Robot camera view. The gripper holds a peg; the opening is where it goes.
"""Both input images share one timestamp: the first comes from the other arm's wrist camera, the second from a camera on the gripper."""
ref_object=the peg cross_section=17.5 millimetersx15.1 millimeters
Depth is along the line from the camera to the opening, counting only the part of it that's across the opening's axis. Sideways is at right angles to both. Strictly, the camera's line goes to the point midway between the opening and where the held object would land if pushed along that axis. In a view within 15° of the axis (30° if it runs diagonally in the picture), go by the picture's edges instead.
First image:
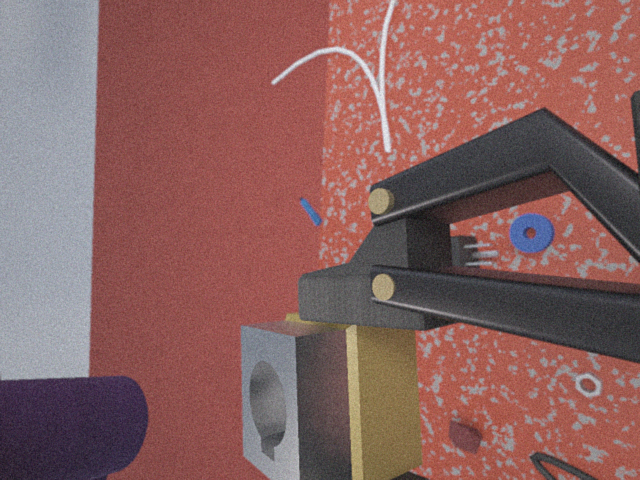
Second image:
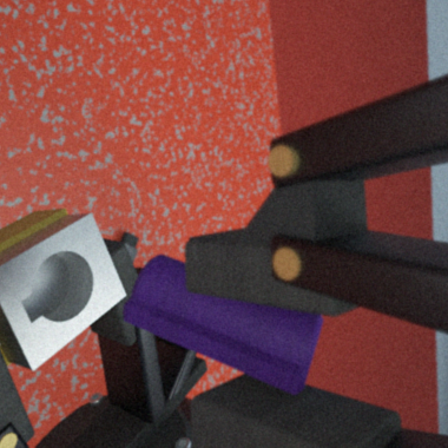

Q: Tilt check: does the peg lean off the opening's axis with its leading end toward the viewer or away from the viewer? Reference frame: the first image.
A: Away
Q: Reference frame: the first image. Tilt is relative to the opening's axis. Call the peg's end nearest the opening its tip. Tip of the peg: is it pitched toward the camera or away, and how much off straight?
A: Away, 32°
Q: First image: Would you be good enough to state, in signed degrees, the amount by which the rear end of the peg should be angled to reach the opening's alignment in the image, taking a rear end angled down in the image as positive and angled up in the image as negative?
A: +3°
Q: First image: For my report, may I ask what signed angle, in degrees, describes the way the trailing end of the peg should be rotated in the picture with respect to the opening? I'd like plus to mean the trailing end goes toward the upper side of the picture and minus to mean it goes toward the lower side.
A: -3°
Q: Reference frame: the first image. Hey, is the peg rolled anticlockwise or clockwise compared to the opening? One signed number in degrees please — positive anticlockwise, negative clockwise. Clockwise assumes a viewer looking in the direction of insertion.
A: -9
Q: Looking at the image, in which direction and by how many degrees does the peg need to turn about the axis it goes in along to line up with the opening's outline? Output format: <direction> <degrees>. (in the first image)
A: counterclockwise 9
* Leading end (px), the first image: (120, 421)
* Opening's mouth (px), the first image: (266, 402)
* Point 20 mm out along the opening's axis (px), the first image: (168, 426)
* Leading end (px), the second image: (145, 286)
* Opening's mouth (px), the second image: (64, 286)
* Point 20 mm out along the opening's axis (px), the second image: (114, 291)
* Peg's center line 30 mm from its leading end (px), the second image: (280, 340)
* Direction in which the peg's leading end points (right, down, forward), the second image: [-0.92, -0.27, 0.30]
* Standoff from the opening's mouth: 27.8 mm
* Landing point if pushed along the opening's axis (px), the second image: (72, 280)
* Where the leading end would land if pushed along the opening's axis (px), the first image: (266, 389)
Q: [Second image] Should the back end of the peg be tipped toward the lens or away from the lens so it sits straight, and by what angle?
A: Toward the lens, 28°
